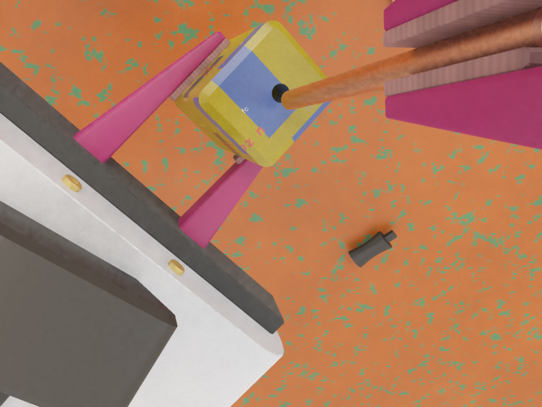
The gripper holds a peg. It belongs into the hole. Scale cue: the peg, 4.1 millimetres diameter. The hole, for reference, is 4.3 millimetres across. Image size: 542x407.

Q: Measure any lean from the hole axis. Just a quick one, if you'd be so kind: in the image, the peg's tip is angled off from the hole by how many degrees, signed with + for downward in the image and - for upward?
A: +6°

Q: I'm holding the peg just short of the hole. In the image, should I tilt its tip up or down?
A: Up

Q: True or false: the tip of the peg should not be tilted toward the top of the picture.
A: False

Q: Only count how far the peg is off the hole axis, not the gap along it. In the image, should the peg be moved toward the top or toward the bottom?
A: Top
